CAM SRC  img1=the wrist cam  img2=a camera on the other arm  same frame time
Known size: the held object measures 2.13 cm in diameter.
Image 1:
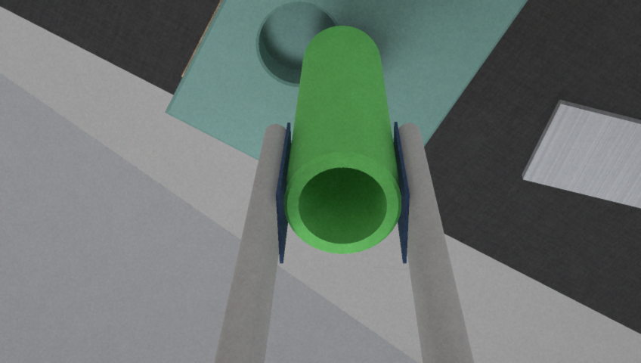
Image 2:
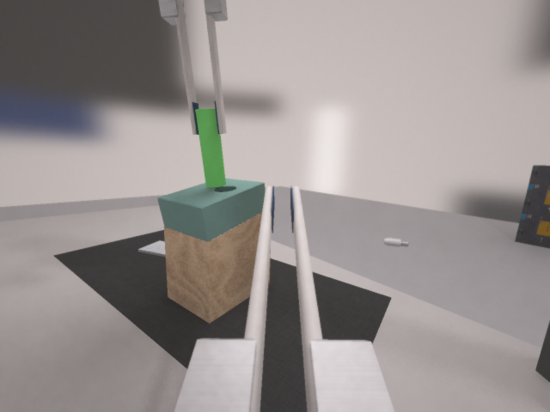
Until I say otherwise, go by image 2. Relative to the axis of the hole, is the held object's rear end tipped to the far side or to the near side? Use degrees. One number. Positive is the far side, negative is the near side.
1

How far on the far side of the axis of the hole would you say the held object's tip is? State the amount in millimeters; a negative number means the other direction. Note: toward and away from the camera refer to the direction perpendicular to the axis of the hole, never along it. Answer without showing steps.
7.6

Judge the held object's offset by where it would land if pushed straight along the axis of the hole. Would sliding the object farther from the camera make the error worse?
Yes

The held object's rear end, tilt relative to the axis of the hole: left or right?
Right
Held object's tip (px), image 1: (341, 63)
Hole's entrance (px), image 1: (299, 45)
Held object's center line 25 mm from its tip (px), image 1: (342, 98)
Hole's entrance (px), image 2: (225, 188)
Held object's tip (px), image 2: (216, 184)
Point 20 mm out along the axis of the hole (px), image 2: (223, 170)
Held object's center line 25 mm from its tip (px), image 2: (213, 161)
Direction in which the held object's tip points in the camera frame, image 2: [0.04, 0.95, 0.32]
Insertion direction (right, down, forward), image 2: [0.07, 0.94, 0.34]
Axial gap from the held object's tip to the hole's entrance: 3.8 mm
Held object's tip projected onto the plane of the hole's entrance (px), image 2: (216, 188)
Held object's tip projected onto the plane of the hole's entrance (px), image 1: (341, 59)
